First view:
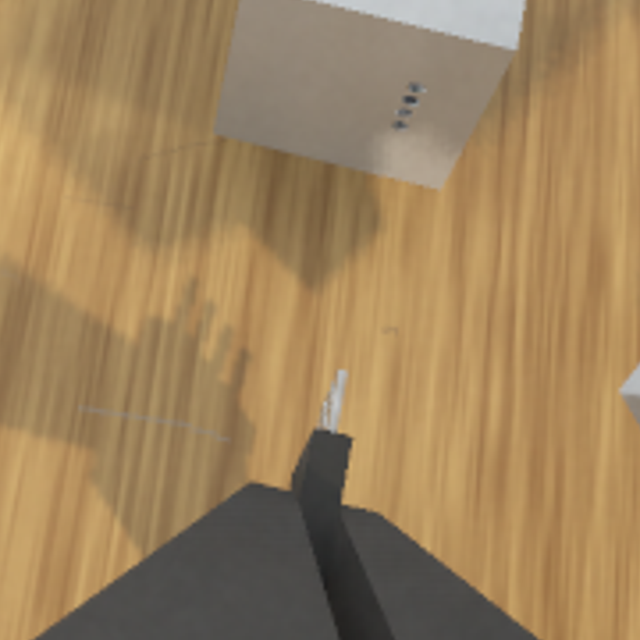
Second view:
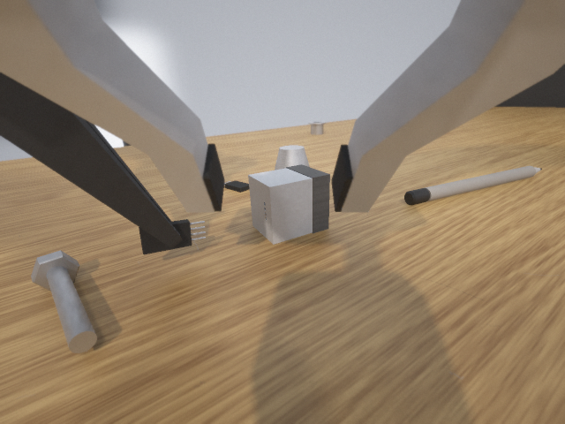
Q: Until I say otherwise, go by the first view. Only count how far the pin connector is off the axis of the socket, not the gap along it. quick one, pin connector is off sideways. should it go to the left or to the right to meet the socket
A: to the right
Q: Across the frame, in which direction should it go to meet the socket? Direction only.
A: right
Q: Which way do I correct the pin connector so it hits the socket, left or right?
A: right
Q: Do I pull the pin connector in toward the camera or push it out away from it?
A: Pull it in toward the camera, 2 mm.
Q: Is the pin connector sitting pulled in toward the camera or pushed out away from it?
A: Pushed out away from the camera, 2 mm.
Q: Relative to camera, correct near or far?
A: Near
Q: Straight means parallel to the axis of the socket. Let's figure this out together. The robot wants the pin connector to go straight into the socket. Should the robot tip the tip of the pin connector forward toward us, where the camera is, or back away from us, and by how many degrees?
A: Forward toward us, 5.0 degrees.
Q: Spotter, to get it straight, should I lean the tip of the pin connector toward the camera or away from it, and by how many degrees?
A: Toward the camera, 5.0°
